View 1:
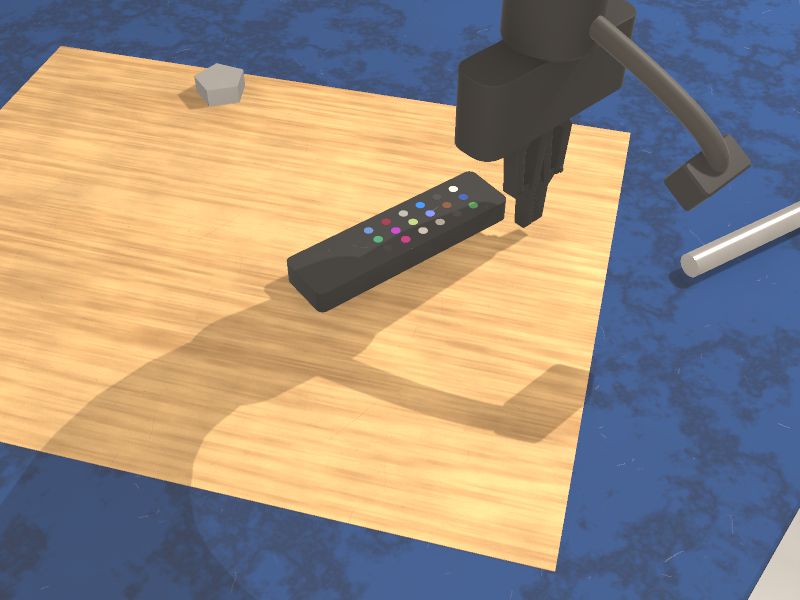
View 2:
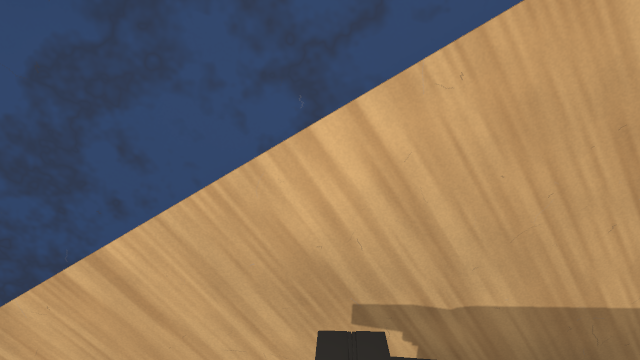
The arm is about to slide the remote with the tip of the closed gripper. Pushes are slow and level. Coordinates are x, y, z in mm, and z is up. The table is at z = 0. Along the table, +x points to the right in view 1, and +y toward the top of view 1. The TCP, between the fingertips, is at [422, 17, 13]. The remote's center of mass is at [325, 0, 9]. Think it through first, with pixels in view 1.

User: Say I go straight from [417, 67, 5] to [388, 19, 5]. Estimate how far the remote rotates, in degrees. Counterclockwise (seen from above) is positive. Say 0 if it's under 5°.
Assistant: Center of mass: [400, 237]
Path: [515, 185] to [482, 226]
Looking along the push, its line passes 44 mm left of the center of mass.
Pushing on the left turns it clockwise.
Answer: -10
